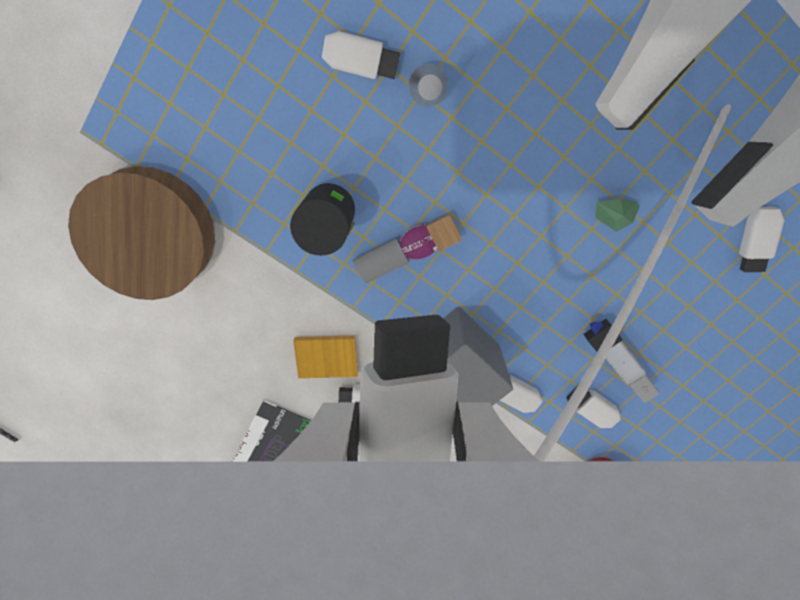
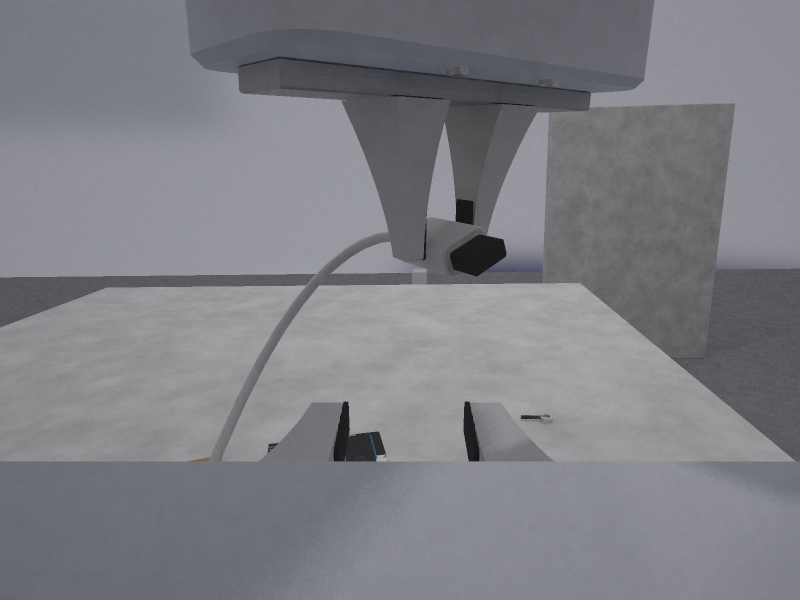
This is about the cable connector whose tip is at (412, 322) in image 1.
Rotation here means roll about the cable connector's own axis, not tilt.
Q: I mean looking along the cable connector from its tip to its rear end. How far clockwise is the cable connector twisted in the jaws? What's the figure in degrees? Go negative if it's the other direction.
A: -21
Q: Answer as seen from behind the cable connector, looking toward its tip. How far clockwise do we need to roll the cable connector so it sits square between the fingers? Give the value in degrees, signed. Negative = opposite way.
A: -21
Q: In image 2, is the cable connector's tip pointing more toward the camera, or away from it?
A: Toward
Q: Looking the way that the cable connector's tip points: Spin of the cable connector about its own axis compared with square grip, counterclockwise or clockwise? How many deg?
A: 21° clockwise
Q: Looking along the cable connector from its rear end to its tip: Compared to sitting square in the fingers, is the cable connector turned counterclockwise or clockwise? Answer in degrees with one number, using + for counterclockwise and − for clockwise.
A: -21
